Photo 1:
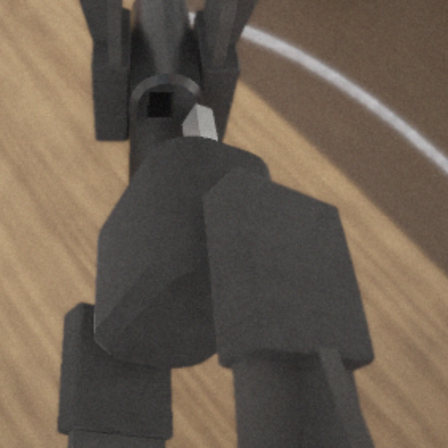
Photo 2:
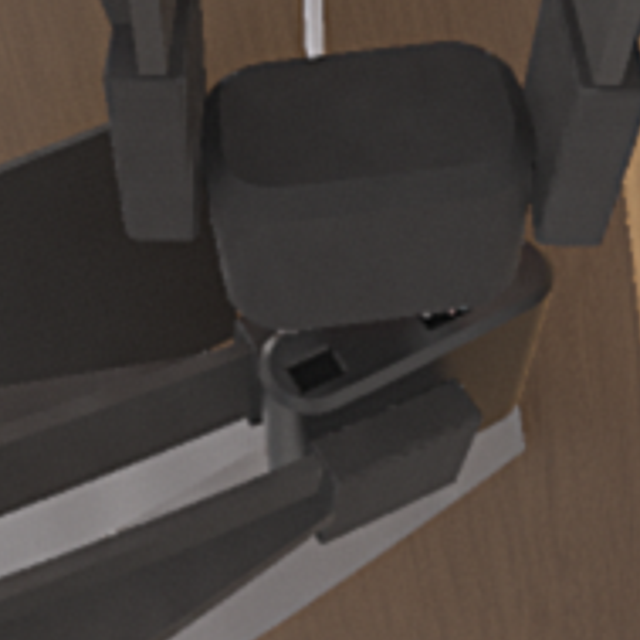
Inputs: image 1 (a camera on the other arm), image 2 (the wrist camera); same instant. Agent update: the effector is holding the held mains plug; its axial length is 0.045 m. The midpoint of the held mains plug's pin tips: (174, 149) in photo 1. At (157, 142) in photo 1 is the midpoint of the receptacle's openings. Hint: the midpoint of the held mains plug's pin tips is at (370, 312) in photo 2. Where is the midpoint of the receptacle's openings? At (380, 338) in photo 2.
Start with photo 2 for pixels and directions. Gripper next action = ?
Tilt the held mains plug's back end 2 degrees right, pivoting on its tip. Turn it 22 degrees counterclockwise, as seen from its back end. Shift the held mains plug 1.7 mm right and 3.3 mm closer to the camera. Then push it straight in.
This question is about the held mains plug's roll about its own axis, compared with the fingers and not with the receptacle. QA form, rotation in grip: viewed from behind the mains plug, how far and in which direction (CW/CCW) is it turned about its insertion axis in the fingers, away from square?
7° CCW
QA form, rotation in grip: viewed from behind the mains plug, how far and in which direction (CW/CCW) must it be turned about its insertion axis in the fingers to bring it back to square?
7° CW
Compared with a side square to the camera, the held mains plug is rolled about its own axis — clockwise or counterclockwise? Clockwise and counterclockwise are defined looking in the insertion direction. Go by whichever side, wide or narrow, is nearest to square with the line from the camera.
Counterclockwise
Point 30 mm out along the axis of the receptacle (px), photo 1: (163, 252)
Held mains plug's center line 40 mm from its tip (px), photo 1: (187, 303)
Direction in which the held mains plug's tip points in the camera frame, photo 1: [-0.01, -0.64, 0.77]
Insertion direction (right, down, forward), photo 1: [-0.01, -0.68, 0.73]
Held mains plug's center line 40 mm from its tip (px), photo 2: (366, 138)
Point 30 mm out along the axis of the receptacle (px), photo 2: (389, 214)
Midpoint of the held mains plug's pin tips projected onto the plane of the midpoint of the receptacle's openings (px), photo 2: (369, 318)
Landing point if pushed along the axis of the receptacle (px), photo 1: (173, 143)
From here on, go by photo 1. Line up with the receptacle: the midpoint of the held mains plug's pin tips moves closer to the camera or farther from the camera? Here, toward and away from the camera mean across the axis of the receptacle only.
Closer
